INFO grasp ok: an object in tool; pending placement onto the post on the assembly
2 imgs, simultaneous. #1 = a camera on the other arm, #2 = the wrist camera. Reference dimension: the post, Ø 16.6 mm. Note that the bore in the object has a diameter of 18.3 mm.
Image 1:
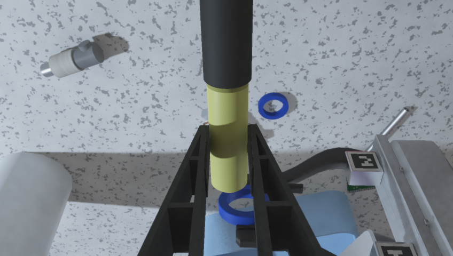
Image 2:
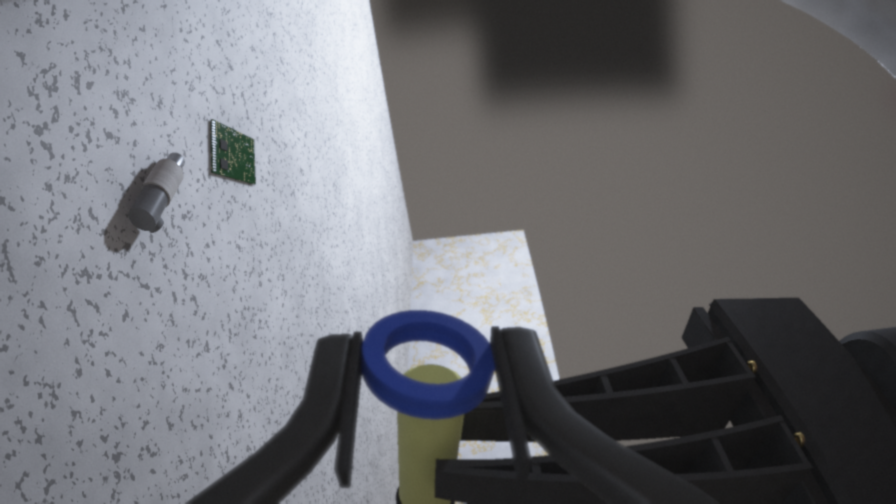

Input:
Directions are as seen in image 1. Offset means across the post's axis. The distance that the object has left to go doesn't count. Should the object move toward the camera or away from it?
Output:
toward

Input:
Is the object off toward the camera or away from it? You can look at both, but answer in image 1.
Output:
away

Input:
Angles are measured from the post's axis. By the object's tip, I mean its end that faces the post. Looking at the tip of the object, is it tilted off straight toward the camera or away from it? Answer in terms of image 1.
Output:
Away

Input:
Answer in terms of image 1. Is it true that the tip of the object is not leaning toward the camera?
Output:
Yes

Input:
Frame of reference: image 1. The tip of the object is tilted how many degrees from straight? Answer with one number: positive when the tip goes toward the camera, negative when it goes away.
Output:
-6°

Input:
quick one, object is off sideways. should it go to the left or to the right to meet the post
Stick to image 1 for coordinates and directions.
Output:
to the left

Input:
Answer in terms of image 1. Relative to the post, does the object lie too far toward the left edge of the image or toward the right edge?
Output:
It lies too far toward the right edge.
